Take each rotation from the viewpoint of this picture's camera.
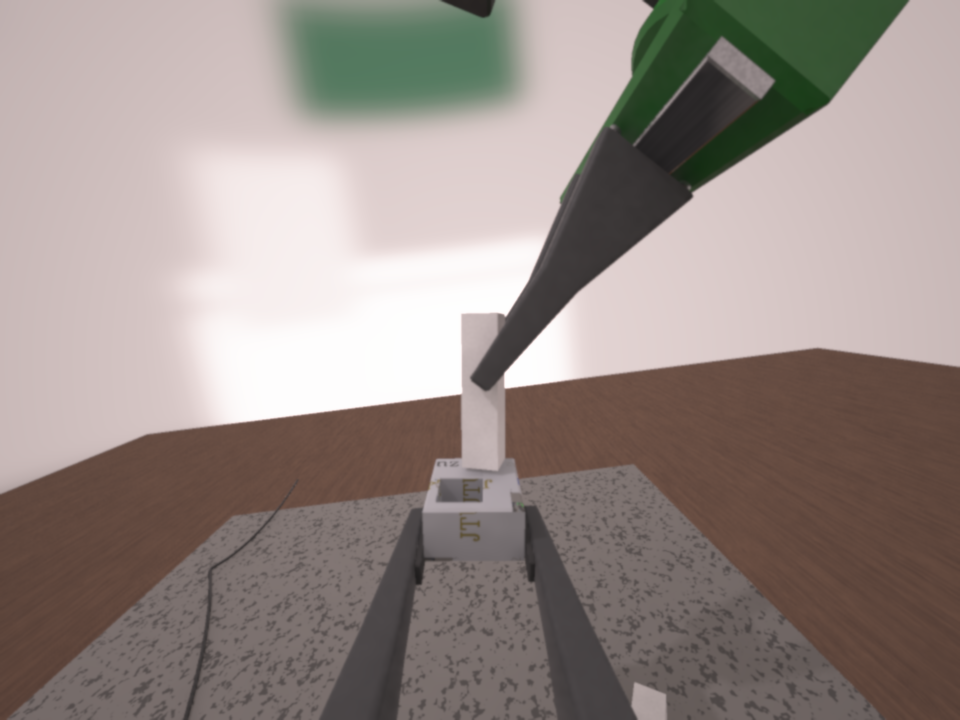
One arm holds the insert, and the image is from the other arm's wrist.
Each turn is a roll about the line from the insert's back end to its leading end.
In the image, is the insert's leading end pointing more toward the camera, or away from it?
away
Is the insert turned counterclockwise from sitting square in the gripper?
no
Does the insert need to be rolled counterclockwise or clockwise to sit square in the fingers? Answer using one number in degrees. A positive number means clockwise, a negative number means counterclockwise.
-15
